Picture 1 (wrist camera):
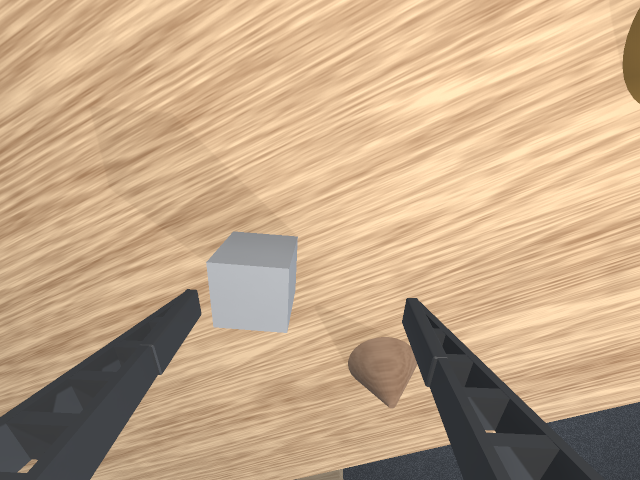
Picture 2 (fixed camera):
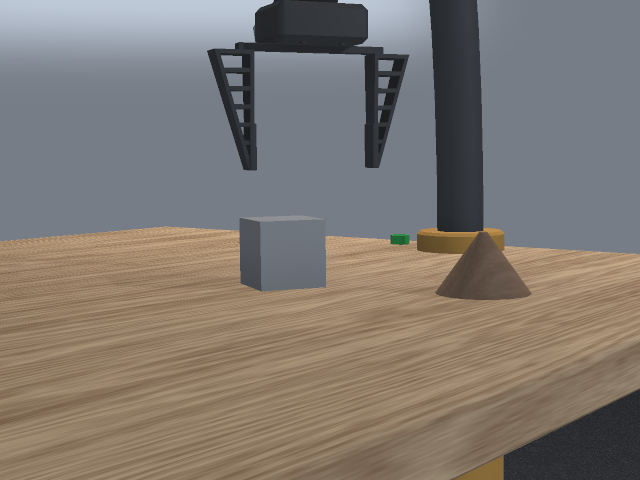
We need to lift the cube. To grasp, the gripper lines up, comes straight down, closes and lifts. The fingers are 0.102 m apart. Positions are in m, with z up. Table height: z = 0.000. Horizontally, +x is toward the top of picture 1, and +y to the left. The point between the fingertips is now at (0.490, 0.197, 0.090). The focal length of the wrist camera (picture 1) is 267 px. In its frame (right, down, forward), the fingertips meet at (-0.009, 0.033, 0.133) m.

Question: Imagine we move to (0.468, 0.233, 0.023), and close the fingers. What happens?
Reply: It's held firmly, and lifts cleanly.

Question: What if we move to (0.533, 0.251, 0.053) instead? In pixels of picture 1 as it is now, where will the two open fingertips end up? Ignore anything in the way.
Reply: (122, 199) and (300, 205)

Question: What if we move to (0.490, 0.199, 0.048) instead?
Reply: (226, 262) and (384, 268)

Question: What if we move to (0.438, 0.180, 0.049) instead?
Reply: (261, 327) and (403, 333)

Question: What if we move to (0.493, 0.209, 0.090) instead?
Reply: (175, 297) and (380, 305)

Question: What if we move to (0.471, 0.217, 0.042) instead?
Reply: (206, 282) and (353, 288)

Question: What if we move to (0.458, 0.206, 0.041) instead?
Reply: (225, 296) and (367, 302)

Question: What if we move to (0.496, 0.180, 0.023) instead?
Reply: (262, 239) and (405, 244)

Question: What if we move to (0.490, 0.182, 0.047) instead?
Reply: (251, 262) and (410, 268)
